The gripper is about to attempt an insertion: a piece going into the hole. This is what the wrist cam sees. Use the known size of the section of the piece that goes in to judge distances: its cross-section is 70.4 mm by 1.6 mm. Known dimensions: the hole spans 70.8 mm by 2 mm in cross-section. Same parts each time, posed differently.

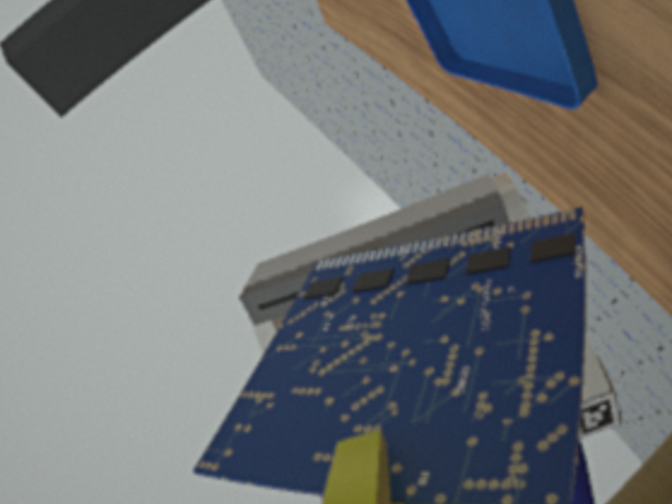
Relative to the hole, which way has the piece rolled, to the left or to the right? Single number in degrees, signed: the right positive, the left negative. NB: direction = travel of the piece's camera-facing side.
0
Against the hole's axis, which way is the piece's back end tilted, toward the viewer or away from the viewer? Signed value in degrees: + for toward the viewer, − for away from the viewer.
-16
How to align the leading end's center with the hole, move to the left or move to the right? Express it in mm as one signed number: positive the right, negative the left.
-17
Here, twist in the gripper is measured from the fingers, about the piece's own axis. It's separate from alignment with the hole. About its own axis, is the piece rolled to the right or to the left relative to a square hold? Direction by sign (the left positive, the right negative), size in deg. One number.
-1
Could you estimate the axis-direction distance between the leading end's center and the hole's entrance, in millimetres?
13

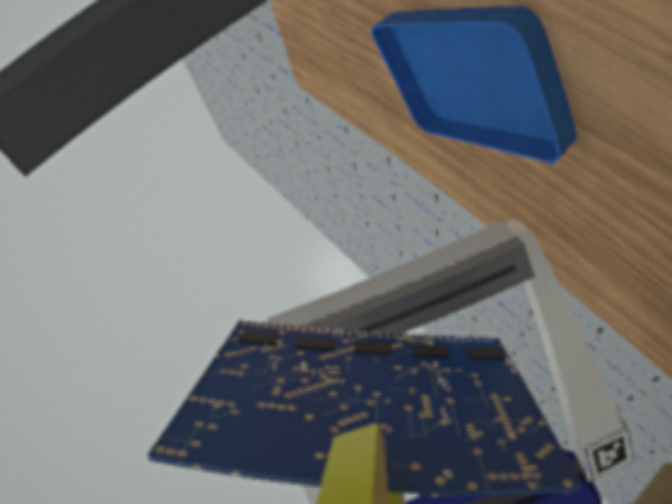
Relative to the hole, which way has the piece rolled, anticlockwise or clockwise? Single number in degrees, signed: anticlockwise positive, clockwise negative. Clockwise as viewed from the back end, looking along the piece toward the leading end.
-27
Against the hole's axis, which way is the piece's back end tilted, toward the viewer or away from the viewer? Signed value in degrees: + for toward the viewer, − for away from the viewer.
+5
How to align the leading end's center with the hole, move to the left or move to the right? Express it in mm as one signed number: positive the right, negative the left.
+7
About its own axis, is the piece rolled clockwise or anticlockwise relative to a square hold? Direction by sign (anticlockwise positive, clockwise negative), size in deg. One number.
-28
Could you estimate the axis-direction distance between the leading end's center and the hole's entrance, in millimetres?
3

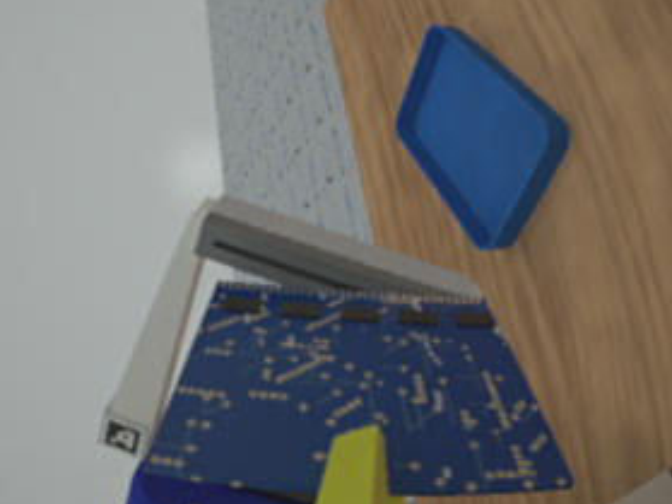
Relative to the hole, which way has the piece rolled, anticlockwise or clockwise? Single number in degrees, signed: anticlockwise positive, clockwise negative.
+15
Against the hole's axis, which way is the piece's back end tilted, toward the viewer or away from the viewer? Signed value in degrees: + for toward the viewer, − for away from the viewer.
-1
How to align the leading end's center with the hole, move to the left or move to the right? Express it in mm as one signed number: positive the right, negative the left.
-3
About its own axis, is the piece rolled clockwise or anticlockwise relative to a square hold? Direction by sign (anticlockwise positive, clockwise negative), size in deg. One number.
-29
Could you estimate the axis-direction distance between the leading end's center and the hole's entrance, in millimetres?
2

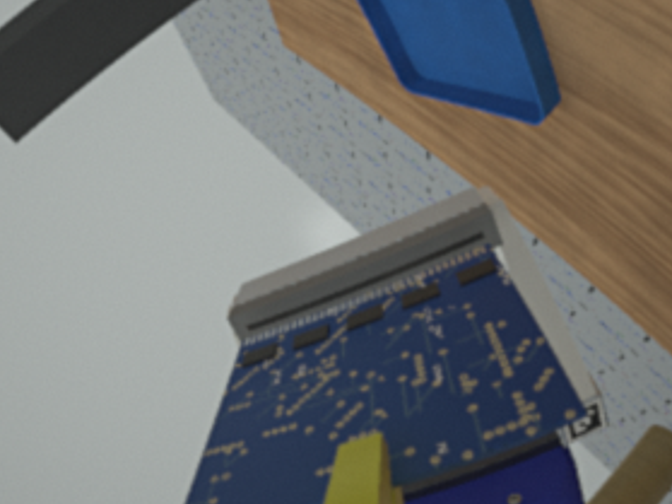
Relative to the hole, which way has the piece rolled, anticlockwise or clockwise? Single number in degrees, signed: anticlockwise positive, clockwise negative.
0
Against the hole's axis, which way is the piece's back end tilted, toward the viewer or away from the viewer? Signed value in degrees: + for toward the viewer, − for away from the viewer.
0
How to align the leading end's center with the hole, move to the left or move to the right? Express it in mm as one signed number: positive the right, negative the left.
0
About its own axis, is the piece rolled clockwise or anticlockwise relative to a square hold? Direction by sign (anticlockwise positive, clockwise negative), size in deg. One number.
0
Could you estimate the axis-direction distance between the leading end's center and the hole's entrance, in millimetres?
7
